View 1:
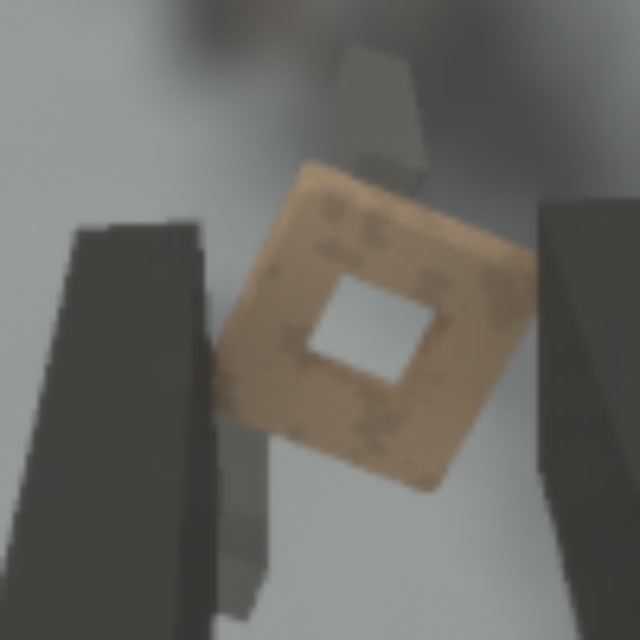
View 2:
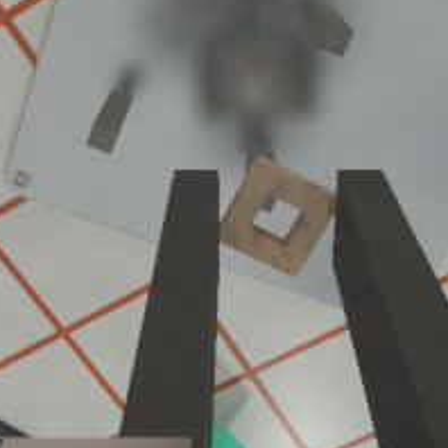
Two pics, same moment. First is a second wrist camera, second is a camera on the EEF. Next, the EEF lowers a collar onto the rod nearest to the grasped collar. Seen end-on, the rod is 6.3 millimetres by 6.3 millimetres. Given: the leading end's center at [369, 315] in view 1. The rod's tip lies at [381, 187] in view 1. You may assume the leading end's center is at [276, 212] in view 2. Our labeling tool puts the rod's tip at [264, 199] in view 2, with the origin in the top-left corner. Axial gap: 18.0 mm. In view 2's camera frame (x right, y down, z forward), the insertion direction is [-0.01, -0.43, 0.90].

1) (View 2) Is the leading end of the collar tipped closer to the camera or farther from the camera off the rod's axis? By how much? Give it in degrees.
3 deg farther
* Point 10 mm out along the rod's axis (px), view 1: [387, 228]
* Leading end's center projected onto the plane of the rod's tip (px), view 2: [272, 183]
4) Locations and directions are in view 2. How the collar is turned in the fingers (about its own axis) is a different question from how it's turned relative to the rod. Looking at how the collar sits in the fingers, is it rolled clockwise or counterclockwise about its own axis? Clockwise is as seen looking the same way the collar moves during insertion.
Clockwise
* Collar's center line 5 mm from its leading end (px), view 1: [372, 343]
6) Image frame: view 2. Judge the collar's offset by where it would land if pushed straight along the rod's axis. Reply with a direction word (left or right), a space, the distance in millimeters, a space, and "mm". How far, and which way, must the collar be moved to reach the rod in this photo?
left 2.5 mm
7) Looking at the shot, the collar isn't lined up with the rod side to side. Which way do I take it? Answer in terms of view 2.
Left
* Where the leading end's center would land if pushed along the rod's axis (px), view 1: [361, 235]
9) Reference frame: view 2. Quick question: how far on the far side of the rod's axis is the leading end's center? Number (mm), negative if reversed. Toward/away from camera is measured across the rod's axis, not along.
-4.0
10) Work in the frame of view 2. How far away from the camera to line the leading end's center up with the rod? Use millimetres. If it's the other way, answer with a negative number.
4.0
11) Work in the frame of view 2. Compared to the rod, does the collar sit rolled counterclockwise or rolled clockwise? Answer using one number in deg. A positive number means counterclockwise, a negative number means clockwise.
-5
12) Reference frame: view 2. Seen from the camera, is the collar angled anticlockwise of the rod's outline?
No
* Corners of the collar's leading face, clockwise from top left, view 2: [257, 153], [338, 194], [294, 268], [215, 231]
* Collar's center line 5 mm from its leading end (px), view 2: [277, 220]
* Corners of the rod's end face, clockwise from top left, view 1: [364, 151], [419, 170], [399, 222], [344, 204]
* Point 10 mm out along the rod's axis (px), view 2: [265, 215]
